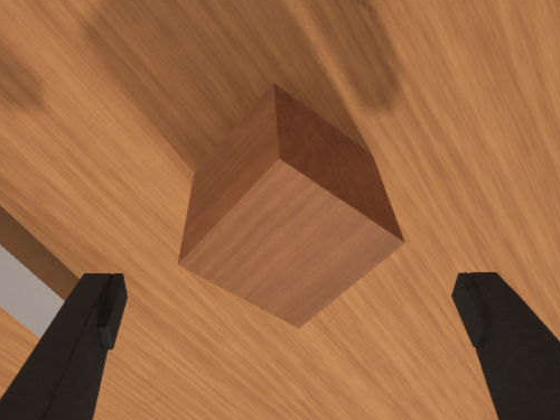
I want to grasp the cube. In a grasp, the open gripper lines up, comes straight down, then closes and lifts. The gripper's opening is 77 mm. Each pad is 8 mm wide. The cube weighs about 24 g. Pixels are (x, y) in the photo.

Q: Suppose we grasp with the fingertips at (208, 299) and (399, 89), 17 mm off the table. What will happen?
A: It's held firmly, and lifts cleanly.
